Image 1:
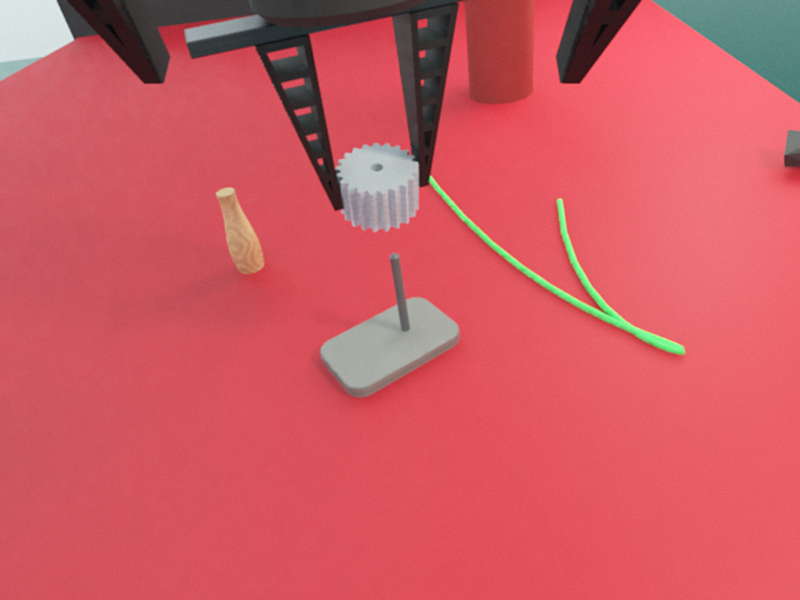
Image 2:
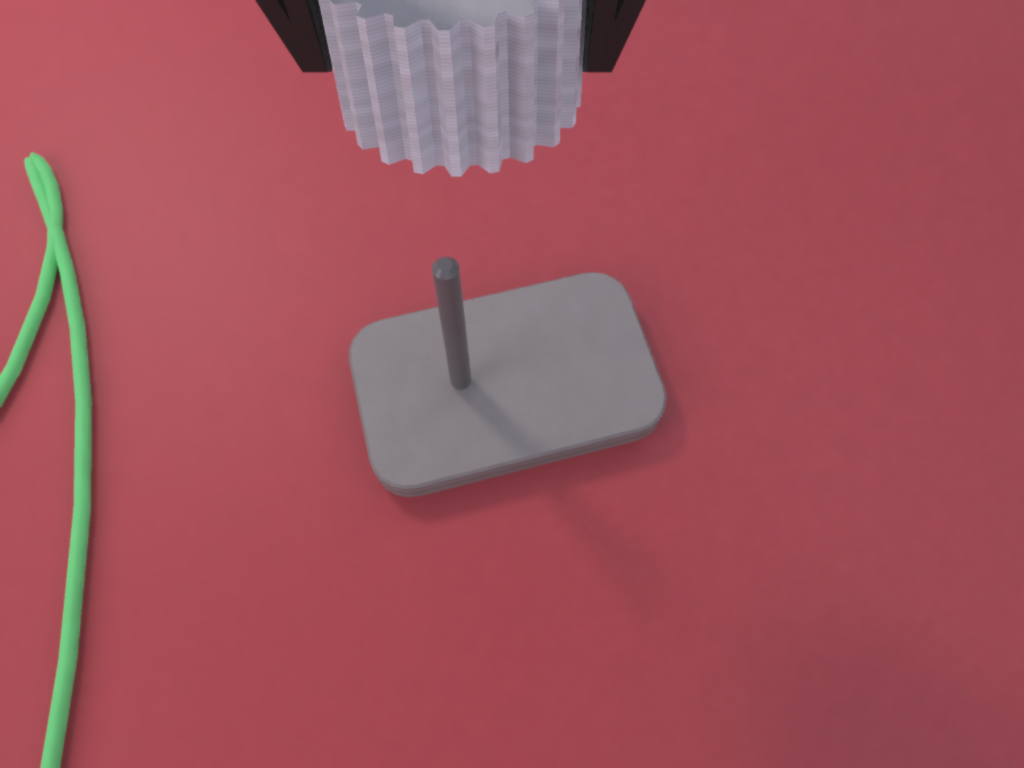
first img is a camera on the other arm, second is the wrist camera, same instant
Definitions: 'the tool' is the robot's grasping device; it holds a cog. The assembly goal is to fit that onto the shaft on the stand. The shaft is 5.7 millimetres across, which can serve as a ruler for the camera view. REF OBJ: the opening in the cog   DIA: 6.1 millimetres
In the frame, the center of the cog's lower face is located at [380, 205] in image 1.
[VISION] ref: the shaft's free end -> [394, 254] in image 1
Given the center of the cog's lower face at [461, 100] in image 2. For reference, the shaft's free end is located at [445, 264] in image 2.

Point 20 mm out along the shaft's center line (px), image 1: [389, 223]
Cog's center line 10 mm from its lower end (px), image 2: [457, 43]
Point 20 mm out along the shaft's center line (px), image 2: [436, 203]
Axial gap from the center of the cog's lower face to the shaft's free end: 37.2 mm
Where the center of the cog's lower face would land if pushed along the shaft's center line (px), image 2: [471, 231]
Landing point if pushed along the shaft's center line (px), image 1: [389, 264]
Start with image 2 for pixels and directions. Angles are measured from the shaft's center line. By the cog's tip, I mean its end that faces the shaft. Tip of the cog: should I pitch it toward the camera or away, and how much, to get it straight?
Away, 13°
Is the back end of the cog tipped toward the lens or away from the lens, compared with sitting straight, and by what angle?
Away from the lens, 13°
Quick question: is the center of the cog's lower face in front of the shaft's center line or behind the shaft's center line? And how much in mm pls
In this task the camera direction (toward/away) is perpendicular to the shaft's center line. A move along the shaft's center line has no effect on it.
7.5 mm behind
